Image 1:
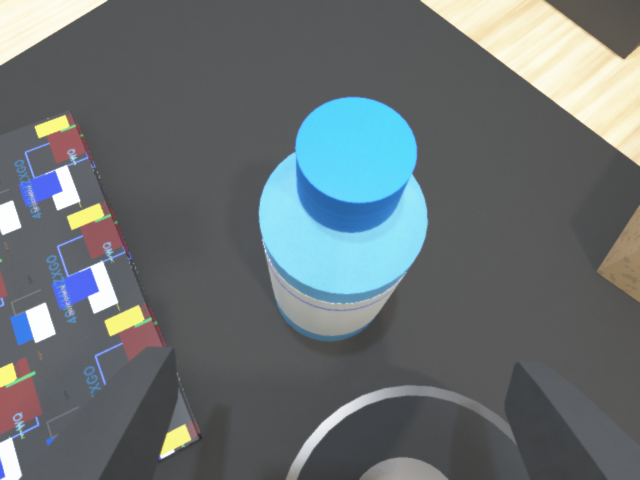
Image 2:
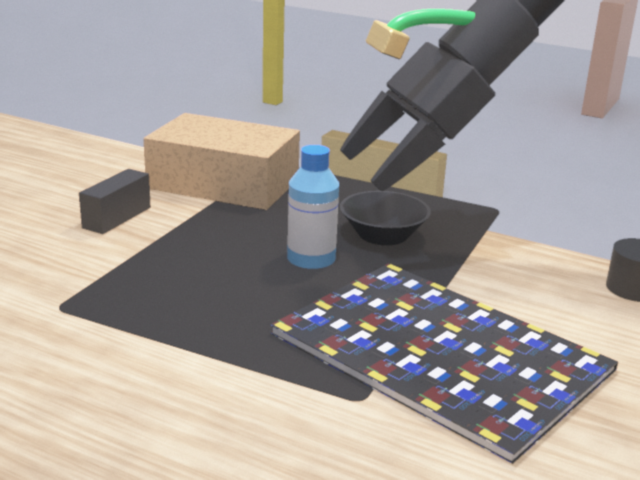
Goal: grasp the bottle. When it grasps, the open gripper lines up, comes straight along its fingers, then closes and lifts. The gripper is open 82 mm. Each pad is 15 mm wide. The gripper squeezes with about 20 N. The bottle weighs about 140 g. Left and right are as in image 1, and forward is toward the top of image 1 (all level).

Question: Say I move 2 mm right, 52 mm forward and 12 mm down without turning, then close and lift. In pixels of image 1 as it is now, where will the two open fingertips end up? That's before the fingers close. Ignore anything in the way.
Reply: (212, 199) and (477, 211)

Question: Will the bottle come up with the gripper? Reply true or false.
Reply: true

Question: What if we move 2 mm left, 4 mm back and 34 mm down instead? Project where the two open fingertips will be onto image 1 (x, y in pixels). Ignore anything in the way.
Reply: (194, 397) and (459, 407)
